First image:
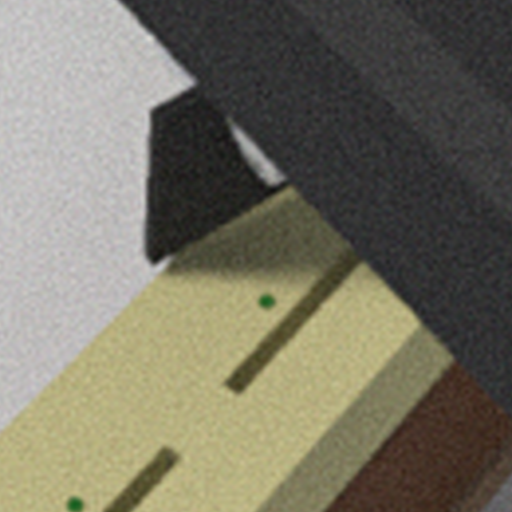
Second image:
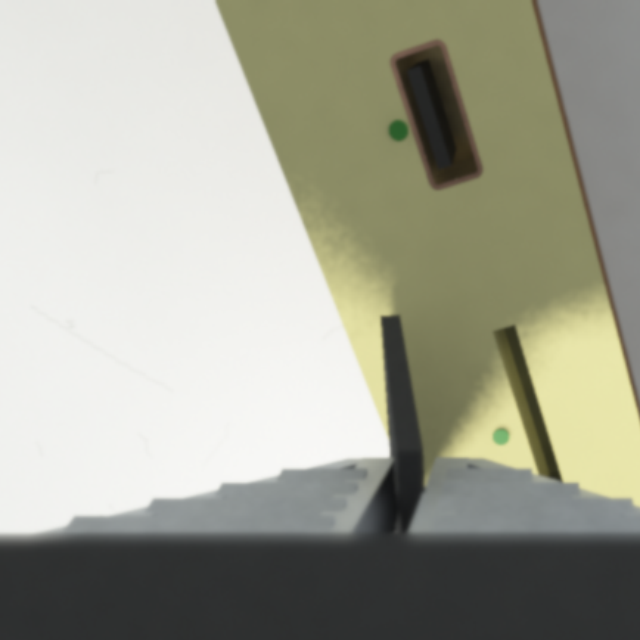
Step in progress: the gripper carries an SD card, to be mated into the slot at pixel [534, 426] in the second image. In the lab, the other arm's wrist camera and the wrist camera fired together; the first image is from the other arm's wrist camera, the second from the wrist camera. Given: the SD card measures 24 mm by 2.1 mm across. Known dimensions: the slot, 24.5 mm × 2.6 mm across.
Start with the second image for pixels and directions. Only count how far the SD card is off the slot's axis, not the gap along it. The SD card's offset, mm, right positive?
-15.8 mm
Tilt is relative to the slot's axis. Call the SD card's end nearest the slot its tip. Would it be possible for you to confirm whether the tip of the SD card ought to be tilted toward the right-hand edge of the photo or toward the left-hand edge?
It ought to be tilted toward the right-hand edge.
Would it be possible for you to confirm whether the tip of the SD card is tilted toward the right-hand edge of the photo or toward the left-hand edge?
It is tilted toward the left-hand edge.
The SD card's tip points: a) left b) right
a
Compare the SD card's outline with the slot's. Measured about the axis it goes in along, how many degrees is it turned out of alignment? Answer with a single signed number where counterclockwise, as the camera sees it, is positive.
-17 degrees
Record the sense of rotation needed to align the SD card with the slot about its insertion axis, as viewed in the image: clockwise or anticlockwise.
anticlockwise
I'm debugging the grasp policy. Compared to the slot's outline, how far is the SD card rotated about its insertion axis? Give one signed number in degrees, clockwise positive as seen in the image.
17°
